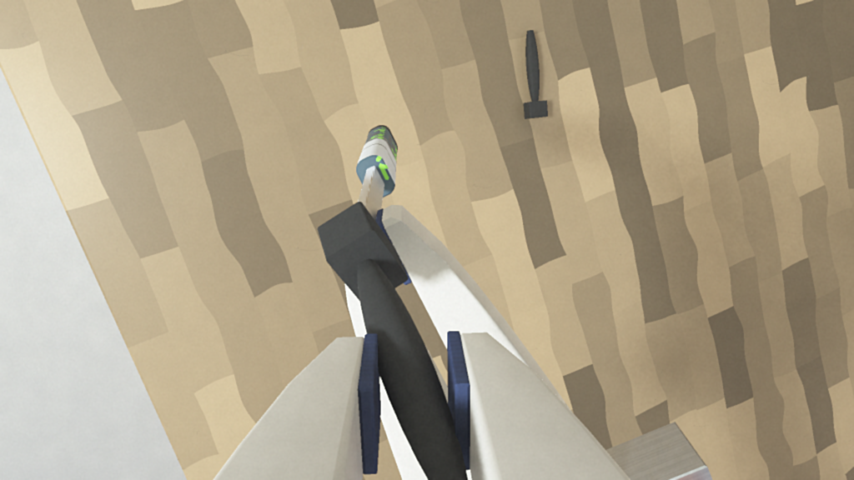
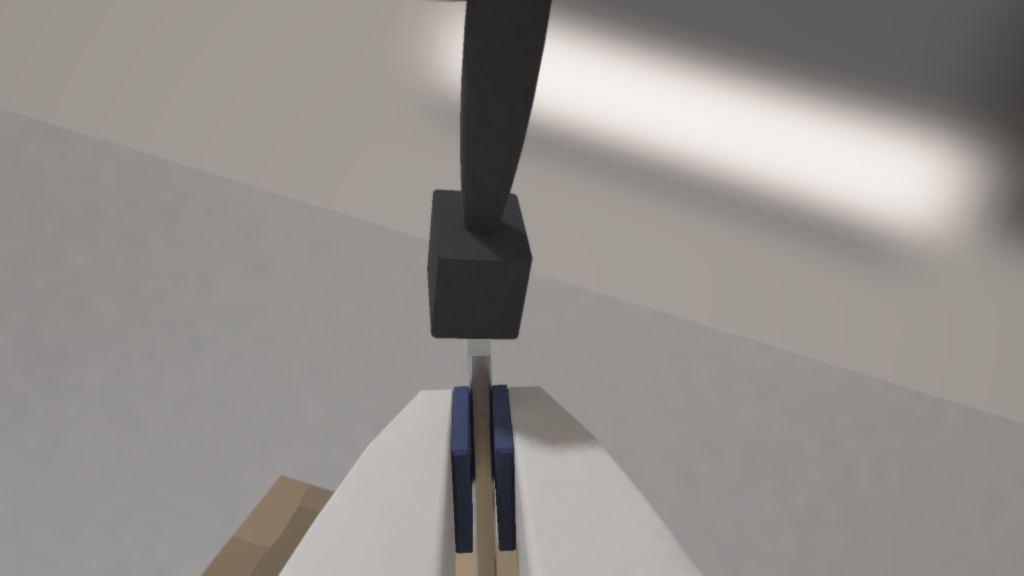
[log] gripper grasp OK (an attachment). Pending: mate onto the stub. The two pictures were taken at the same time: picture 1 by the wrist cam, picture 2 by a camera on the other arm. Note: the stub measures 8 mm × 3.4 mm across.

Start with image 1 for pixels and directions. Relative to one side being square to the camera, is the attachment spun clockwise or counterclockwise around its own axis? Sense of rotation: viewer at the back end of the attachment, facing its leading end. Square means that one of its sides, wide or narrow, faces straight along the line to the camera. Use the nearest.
counterclockwise

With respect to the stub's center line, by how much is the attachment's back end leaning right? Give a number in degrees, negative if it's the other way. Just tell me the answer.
17

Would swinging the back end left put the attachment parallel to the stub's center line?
yes

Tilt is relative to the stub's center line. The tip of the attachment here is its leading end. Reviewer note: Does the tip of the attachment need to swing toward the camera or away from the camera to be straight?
The tip needs to swing 10° away from the camera.

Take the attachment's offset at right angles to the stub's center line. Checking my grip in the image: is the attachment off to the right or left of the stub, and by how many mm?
Left, 2 mm

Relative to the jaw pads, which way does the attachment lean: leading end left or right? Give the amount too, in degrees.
14 degrees left

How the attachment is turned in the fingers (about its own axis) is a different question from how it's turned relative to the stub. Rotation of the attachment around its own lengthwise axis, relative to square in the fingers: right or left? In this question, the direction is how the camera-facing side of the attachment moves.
left
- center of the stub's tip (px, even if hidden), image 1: [364, 232]
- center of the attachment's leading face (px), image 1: [356, 238]
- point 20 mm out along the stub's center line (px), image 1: [359, 259]
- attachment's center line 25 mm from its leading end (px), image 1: [379, 299]
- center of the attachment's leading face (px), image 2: [470, 301]
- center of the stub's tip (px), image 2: [479, 344]
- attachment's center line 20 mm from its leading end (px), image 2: [485, 183]
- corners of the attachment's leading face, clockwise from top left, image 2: [426, 266], [504, 268], [518, 341], [430, 339]
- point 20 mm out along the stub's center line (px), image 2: [474, 213]
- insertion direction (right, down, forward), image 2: [0.02, 0.94, 0.33]
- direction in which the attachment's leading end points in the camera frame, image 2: [-0.13, 0.78, 0.61]
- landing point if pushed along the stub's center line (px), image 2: [472, 341]
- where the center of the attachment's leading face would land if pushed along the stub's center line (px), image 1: [358, 230]
